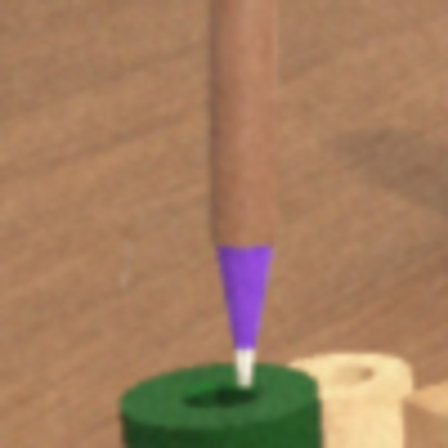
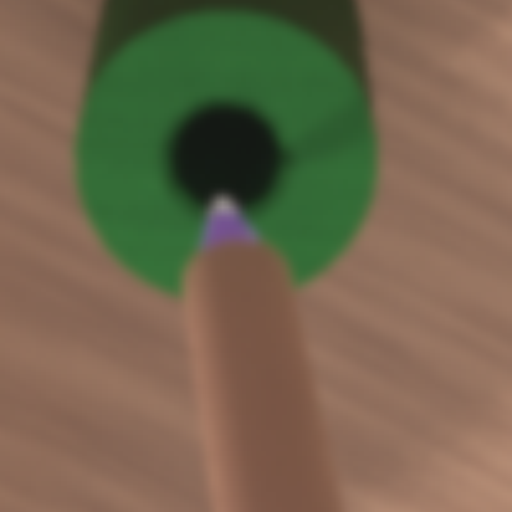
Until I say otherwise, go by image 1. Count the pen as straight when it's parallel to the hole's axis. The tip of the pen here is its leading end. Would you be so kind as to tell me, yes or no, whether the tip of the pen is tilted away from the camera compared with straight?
No
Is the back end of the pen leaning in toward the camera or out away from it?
away
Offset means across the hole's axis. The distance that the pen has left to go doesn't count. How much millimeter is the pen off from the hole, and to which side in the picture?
3.0 mm to the right
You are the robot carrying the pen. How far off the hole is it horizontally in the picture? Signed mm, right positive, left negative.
+3.0 mm
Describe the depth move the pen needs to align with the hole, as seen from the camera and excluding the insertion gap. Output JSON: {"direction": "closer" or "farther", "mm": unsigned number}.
{"direction": "farther", "mm": 0.6}
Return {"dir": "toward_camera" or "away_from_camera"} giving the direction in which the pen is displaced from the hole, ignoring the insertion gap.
{"dir": "toward_camera"}
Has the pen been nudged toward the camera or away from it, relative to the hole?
Toward it
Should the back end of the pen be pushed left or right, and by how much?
Left, 4°
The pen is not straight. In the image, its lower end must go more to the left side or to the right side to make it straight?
right
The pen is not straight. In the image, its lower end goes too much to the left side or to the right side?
left
